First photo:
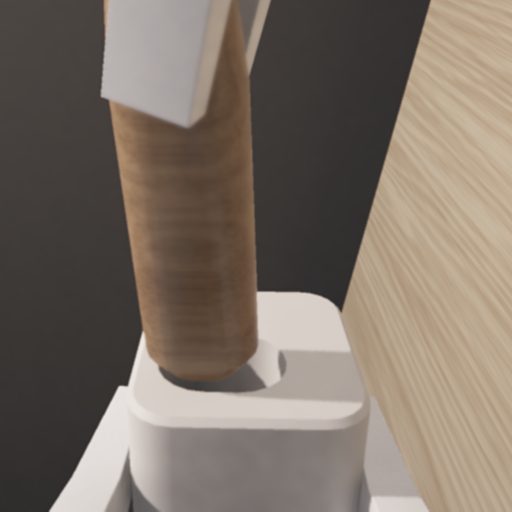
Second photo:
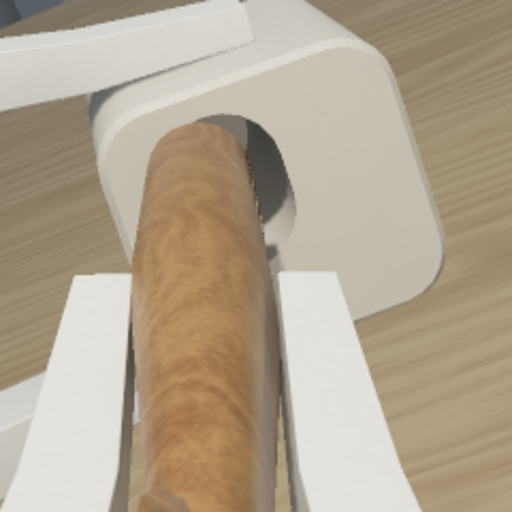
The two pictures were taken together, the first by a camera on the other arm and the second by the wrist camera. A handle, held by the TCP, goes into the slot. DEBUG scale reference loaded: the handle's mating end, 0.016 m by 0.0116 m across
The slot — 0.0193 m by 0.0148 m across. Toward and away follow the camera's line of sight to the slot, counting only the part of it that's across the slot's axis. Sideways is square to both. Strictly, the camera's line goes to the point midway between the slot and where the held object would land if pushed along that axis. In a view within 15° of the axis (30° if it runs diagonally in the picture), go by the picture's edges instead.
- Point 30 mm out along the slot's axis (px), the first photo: [223, 167]
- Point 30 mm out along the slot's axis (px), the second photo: [275, 289]

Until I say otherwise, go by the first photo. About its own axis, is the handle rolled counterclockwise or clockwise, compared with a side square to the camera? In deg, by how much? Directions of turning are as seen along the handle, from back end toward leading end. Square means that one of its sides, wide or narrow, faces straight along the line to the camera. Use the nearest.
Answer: 11 degrees clockwise
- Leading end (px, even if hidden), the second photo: [203, 183]

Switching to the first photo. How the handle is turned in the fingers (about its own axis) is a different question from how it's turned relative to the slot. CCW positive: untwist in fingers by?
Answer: -12°

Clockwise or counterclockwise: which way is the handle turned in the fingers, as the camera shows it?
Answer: counterclockwise

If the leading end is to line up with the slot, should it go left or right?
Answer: Right

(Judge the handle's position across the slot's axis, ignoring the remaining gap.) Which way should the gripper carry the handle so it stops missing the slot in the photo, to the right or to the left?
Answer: It should carry it to the right.
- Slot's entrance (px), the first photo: [222, 361]

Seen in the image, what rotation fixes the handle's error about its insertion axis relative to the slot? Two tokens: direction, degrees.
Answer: anticlockwise 5

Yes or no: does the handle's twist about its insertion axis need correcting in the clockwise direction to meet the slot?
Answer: No

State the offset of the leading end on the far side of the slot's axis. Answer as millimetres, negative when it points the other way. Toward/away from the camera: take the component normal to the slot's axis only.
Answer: -2.2
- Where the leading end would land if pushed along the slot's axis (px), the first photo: [204, 370]
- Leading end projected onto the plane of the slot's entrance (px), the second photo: [202, 180]
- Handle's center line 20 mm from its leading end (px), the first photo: [193, 244]
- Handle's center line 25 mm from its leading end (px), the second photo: [204, 252]
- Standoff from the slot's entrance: 1.0 mm

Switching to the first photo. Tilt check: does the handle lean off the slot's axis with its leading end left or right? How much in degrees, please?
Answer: 4 degrees right
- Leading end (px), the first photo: [204, 364]
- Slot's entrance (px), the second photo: [227, 194]

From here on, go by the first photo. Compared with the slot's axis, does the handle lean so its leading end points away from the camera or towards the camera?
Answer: Away

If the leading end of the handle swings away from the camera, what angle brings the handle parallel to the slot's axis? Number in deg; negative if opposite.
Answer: -6

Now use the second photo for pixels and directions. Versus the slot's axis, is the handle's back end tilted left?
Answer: Yes

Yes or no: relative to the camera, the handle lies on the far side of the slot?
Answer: No

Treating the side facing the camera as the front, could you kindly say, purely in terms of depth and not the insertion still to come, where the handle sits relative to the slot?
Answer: In front of it

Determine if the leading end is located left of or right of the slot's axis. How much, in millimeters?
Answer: 2.0 mm left
